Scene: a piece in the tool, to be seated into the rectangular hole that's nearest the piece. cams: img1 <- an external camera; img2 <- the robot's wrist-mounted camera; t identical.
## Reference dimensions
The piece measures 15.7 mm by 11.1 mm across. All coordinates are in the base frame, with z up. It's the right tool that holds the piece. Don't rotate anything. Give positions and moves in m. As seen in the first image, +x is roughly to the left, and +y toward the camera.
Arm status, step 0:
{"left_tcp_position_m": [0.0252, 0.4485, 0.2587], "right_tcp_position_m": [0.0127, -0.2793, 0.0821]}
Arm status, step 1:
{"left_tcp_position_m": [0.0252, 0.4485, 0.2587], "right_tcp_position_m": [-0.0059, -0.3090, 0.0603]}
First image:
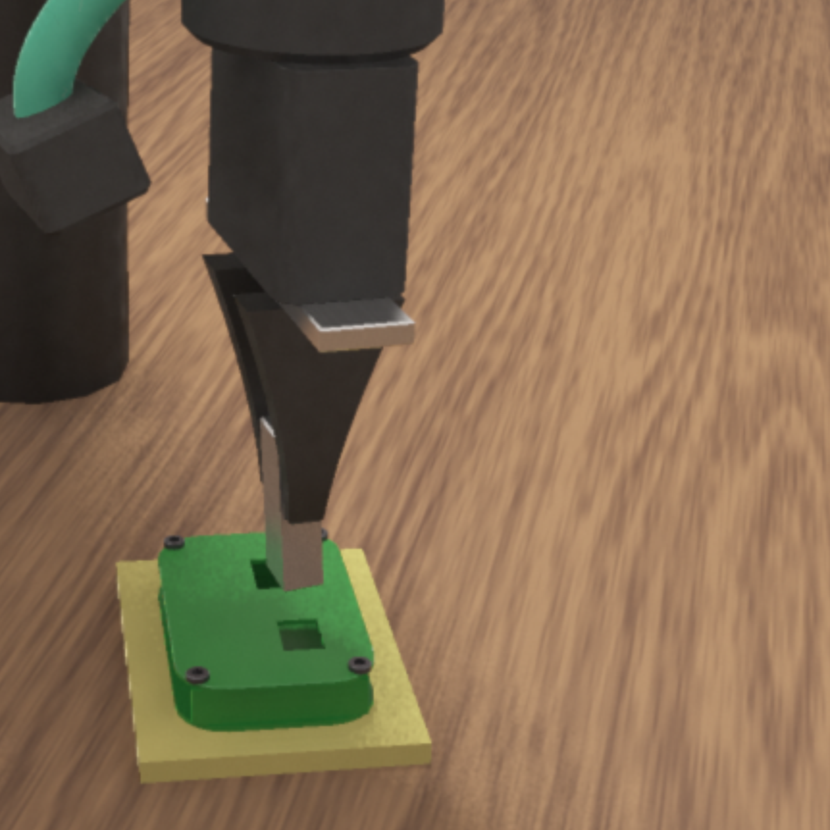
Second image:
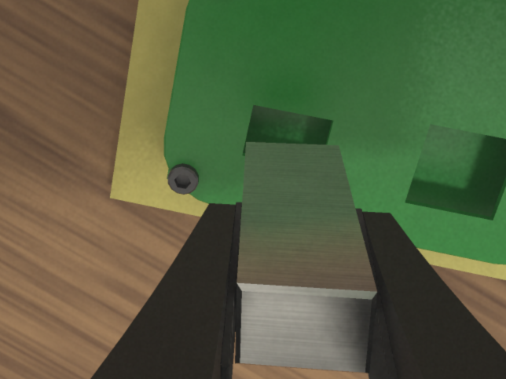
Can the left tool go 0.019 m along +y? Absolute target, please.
[0.0252, 0.4675, 0.2587]
